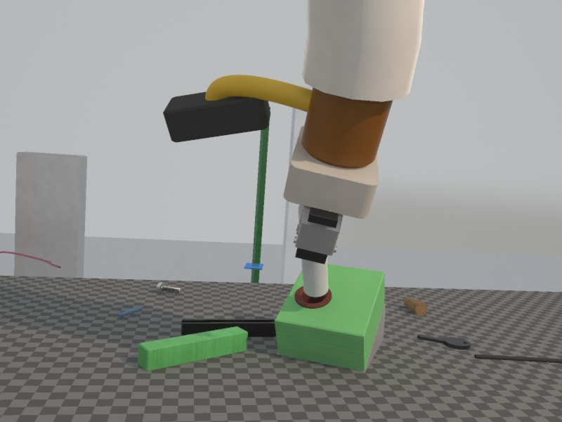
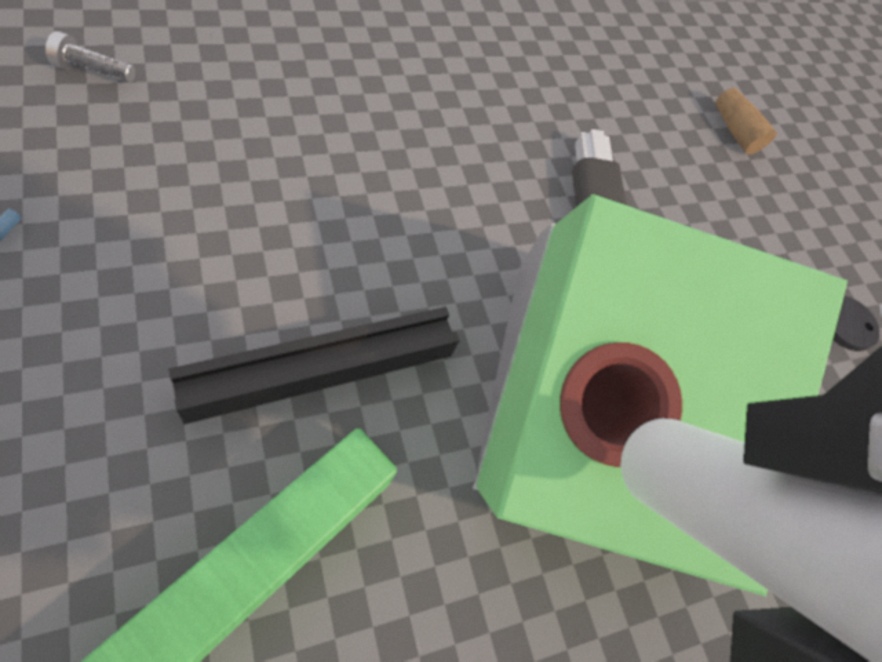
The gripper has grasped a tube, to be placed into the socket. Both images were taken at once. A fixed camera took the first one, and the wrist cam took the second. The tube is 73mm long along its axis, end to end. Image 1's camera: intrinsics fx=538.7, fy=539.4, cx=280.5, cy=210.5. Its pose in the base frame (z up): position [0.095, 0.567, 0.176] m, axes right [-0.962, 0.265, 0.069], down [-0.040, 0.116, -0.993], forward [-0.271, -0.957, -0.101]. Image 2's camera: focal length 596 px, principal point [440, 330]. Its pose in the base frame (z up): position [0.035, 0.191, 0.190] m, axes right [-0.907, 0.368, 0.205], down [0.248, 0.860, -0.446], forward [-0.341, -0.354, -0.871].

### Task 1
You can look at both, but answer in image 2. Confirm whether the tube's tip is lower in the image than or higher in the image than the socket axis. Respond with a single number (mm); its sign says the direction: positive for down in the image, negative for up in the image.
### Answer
10.1

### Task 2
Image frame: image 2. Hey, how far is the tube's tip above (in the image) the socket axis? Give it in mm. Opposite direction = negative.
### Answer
-10.1

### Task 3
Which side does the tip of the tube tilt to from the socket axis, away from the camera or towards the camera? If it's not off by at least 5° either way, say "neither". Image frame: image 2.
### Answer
neither

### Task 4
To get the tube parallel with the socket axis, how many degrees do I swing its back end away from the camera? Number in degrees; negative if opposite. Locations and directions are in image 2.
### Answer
-1

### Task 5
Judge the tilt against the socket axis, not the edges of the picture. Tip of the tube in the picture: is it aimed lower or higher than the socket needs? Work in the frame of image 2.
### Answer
higher

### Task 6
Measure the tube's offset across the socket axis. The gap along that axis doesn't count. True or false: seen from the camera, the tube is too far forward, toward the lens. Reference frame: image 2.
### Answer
False

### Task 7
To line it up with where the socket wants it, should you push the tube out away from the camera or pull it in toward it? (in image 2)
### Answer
Pull in

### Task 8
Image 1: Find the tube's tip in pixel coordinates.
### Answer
[315, 288]

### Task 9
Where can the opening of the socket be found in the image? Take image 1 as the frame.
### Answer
[313, 294]

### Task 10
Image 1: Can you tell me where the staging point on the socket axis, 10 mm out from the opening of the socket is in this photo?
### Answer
[312, 284]

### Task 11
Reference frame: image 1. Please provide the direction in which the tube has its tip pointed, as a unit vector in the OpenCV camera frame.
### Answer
[0.08, 0.84, 0.54]

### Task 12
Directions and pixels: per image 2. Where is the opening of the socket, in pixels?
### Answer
[623, 404]

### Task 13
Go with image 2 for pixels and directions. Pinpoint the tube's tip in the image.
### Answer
[664, 463]

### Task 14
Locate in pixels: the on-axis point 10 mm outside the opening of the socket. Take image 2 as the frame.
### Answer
[641, 408]

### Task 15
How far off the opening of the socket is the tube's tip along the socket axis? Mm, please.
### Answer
14.4 mm

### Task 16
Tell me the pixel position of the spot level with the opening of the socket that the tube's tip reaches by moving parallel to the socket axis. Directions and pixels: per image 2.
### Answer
[636, 453]

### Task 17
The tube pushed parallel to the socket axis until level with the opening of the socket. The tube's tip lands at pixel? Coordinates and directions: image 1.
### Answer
[316, 303]

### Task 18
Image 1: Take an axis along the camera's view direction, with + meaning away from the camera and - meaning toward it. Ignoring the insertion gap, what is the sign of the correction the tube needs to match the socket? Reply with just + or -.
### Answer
+

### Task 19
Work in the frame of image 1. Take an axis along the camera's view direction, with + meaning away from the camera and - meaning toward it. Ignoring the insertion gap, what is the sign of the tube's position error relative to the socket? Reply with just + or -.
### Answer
-
